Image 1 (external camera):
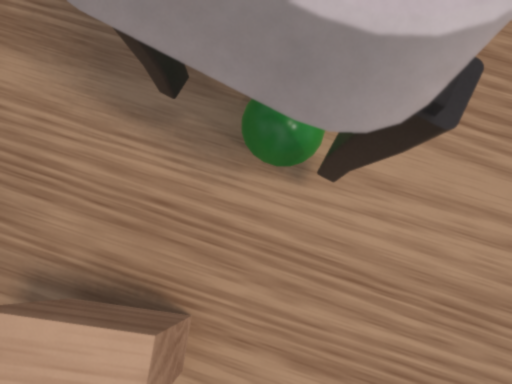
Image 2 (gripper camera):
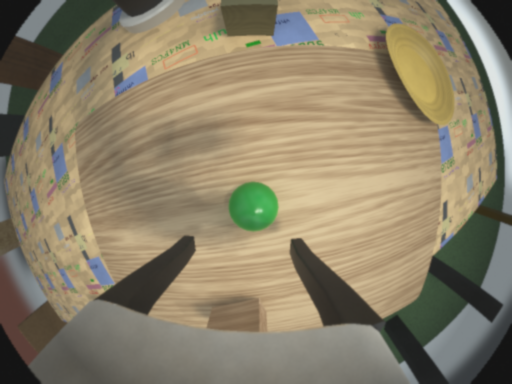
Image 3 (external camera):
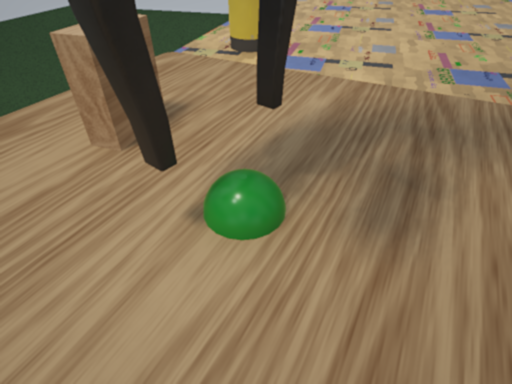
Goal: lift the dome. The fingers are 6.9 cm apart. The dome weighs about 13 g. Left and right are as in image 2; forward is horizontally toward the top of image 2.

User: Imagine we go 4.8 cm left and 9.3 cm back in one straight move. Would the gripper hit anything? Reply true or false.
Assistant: true
